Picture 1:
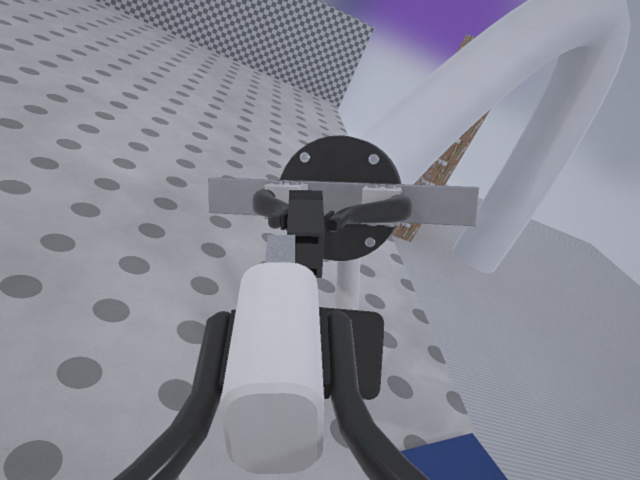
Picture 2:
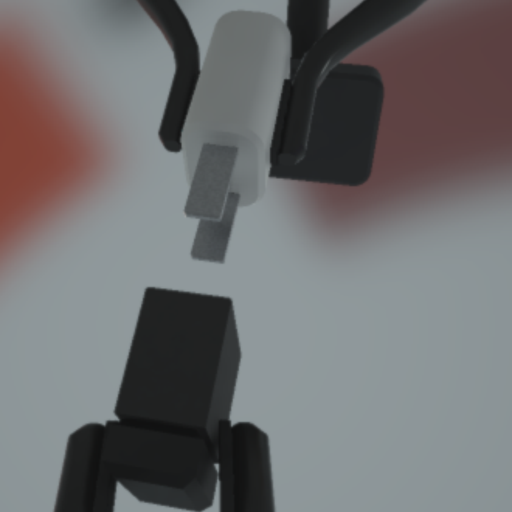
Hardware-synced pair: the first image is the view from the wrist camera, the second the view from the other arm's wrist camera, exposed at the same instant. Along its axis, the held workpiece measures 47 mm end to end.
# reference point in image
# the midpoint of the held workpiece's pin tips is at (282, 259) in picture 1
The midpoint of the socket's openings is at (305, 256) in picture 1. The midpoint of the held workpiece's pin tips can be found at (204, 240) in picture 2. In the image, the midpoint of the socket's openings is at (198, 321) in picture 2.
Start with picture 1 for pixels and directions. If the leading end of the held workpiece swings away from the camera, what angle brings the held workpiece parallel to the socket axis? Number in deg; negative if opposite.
-5
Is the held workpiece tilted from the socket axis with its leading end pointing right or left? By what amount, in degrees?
0°
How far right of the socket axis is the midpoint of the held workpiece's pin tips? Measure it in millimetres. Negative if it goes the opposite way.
-6.2
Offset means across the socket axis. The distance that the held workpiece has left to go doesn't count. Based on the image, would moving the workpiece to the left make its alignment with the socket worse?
Yes
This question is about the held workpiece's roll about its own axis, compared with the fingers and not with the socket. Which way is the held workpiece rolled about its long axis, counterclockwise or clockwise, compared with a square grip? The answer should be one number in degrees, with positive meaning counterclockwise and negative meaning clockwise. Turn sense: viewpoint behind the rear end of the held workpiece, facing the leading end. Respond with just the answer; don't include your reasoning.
0
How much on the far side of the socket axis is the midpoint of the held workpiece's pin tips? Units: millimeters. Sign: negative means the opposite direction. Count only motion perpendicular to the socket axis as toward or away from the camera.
-18.9
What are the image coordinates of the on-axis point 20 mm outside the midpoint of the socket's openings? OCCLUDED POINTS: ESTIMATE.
(305, 304)
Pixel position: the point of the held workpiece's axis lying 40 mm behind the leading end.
(275, 398)
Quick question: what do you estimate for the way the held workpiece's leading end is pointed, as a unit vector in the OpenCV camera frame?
[-0.04, -0.55, 0.84]
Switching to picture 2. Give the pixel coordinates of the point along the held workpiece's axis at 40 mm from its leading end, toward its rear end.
(247, 79)
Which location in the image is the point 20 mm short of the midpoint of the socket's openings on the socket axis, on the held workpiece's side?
(225, 199)
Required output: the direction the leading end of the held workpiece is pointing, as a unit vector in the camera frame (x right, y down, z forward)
[-0.21, 0.86, -0.46]
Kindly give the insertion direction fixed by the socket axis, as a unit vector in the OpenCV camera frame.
[-0.19, 0.91, -0.38]
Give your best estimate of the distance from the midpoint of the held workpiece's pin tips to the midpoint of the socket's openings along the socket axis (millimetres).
23.4 mm
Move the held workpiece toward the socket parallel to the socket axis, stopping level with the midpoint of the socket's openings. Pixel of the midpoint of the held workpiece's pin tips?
(176, 363)
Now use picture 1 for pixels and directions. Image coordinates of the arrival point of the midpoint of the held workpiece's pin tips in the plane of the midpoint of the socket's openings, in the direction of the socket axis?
(285, 204)
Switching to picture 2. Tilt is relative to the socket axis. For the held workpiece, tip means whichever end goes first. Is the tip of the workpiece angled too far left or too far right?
Too far left
